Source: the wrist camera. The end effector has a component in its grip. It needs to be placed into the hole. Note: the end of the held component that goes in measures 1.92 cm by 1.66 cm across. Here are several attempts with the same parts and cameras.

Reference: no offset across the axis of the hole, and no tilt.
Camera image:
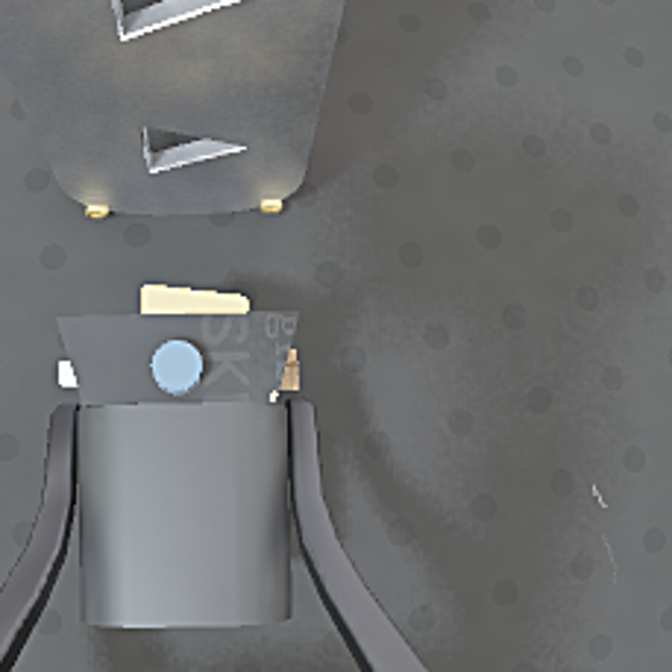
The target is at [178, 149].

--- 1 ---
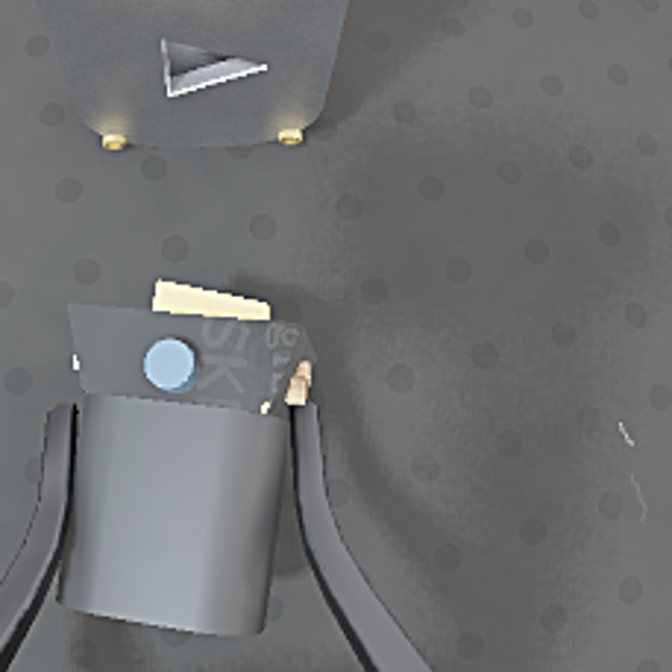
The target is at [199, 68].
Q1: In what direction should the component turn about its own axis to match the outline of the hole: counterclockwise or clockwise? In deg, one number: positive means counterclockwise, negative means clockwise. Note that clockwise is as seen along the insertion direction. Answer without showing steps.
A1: -11
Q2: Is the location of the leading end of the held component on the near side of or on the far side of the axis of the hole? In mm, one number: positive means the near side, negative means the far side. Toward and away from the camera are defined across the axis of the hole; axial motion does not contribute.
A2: -6.4
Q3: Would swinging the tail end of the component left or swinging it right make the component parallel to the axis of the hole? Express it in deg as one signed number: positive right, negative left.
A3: +9
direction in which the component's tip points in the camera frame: [0.13, -0.98, 0.14]

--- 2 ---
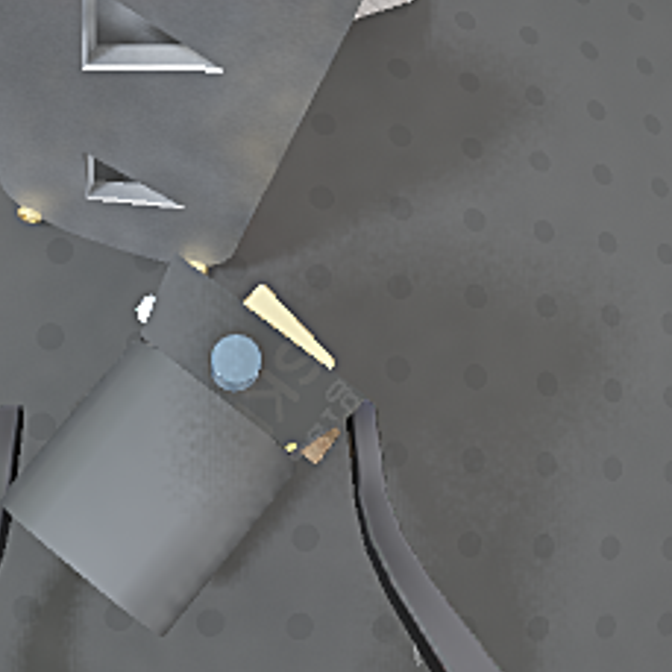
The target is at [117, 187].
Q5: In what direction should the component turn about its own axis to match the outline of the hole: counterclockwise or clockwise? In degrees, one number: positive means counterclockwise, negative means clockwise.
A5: -8
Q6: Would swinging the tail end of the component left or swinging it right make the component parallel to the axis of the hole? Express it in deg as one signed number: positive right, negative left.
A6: +22
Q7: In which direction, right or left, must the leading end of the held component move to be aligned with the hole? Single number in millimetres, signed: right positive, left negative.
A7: -33.9
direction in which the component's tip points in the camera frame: [0.62, -0.75, 0.21]

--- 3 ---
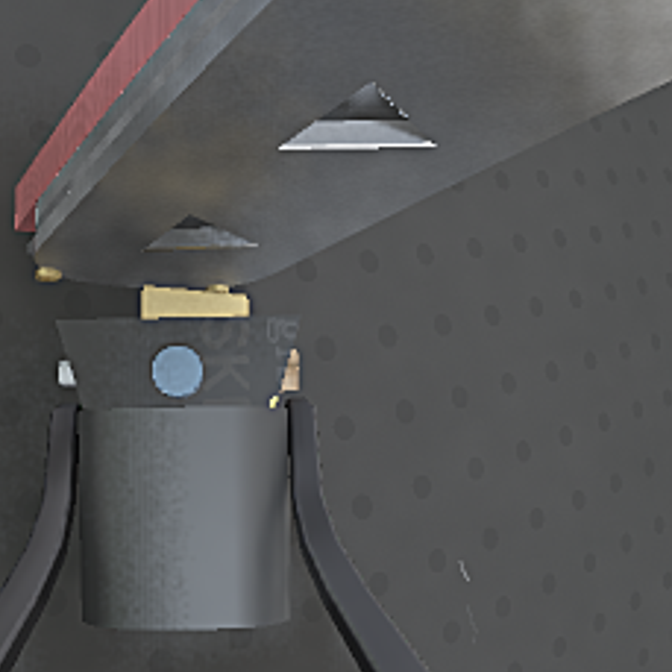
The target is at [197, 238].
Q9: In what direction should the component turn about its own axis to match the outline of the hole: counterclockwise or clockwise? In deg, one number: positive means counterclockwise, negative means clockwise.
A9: -27
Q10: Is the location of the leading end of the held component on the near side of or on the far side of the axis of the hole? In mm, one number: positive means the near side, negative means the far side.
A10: +0.5
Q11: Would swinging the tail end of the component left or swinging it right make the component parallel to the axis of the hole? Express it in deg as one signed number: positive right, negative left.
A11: 0
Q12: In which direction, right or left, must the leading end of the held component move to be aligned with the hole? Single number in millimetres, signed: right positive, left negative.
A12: +2.8
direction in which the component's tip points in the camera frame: [-0.02, -1.00, 0.10]

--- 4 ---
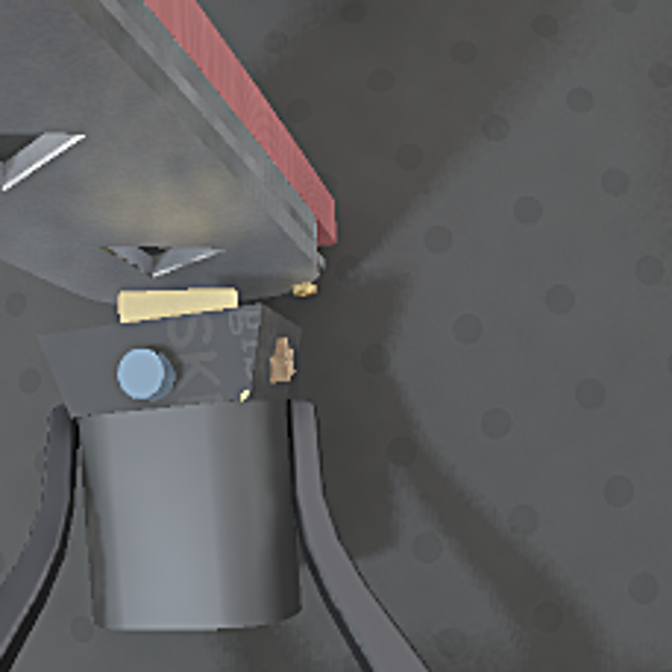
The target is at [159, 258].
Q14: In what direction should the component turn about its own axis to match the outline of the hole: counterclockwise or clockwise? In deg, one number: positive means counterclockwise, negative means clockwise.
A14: +2
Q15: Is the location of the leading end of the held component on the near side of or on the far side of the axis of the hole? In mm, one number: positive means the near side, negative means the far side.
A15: -0.9
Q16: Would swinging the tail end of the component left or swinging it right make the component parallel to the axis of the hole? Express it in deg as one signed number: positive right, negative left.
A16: -3
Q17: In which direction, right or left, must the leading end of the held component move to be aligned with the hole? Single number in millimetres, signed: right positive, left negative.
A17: -2.2
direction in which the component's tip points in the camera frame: [-0.08, -0.99, 0.11]

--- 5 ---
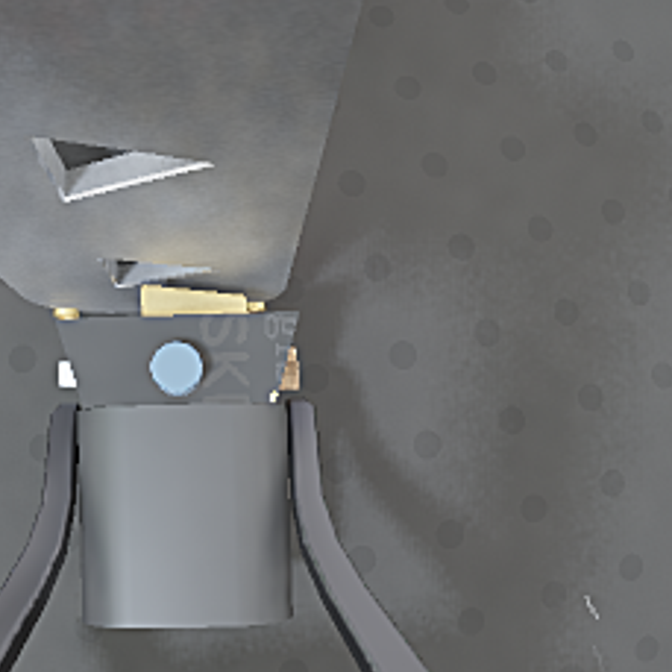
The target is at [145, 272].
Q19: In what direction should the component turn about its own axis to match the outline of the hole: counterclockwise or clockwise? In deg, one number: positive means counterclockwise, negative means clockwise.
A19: +1
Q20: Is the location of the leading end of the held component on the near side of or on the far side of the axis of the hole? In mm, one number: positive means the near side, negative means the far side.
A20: -5.9
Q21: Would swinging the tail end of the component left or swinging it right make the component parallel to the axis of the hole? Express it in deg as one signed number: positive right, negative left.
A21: 0
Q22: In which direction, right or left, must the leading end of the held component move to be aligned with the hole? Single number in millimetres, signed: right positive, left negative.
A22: -5.5
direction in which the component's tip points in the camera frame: [-0.03, -0.99, 0.13]

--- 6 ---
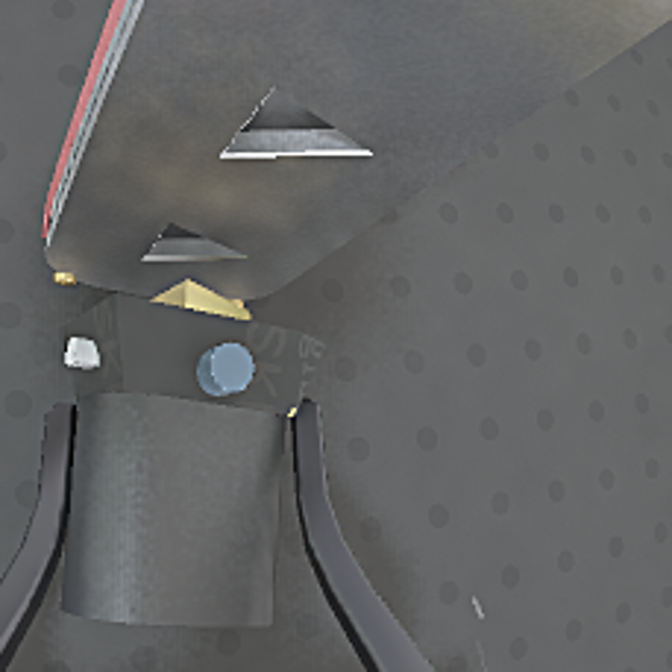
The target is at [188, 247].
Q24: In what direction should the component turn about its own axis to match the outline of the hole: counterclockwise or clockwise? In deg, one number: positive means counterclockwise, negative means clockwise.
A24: +10
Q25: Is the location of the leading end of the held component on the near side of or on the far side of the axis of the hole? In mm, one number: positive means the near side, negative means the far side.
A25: +5.8
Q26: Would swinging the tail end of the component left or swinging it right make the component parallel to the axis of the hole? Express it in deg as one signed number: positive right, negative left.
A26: 0
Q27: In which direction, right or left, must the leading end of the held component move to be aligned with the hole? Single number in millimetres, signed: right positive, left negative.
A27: -1.6
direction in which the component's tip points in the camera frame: [0.08, -0.98, 0.19]
